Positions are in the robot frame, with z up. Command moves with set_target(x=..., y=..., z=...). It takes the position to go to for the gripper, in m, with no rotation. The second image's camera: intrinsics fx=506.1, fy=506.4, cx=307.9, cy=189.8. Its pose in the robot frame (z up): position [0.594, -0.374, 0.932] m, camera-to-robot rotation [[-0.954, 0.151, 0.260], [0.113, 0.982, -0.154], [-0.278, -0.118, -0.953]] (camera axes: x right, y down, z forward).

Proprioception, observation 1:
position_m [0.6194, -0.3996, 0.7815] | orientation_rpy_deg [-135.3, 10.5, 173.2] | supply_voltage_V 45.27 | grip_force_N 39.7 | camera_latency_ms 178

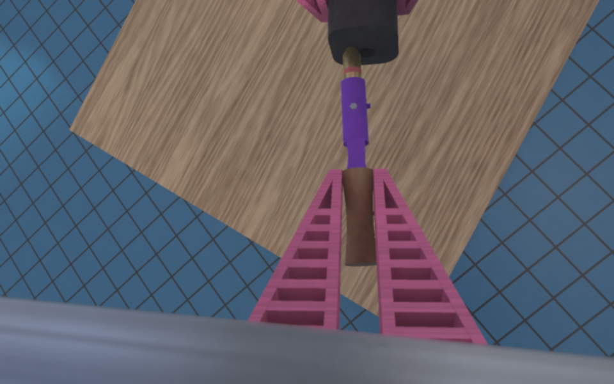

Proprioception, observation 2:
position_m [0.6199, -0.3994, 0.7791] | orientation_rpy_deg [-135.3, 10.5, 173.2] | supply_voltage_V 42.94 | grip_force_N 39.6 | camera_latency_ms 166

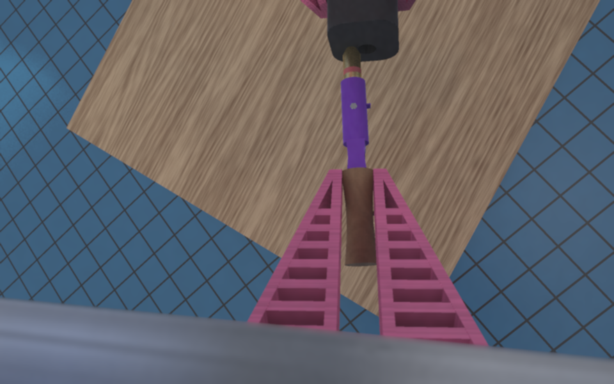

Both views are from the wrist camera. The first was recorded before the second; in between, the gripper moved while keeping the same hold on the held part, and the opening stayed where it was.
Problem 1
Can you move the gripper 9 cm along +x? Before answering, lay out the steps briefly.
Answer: Now at [0.6199, -0.3994, 0.7791]
Move by [0.0900, 0.0000, 0.0000]
x: 0.6199 + 0.0900 = 0.7099
y: -0.3994 + 0.0000 = -0.3994
z: 0.7791 + 0.0000 = 0.7791
Answer: set_target(x=0.7099, y=-0.3994, z=0.7791)
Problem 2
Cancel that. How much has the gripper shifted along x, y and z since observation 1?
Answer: [0.0005, 0.0002, -0.0024]
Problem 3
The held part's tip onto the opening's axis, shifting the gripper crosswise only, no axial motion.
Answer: set_target(x=0.6151, y=-0.3987, z=0.7773)
